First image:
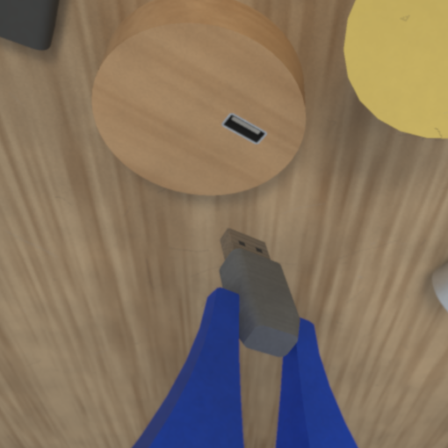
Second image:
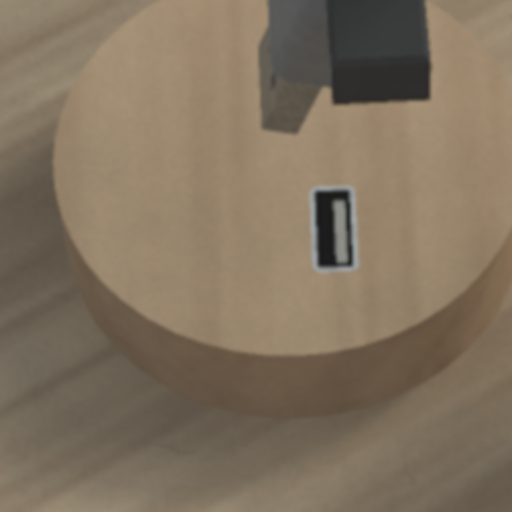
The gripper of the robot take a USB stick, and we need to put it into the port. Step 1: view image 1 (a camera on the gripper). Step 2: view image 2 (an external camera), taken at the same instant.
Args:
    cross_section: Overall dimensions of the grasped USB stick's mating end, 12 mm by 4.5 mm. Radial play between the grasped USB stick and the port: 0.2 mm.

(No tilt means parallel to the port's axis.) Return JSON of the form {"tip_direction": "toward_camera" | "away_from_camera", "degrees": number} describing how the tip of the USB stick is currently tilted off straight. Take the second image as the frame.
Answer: {"tip_direction": "away_from_camera", "degrees": 2}

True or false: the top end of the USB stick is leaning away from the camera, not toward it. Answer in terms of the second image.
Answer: False

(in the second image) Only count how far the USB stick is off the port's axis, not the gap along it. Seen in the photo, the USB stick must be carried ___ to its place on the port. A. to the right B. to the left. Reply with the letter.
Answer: A

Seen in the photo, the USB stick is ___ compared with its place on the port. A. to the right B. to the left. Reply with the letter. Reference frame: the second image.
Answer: B

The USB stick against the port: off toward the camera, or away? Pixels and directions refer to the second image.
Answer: toward the camera

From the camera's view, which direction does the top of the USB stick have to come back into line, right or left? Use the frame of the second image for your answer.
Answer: Left

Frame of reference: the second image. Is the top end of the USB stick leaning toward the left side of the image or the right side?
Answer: Right side
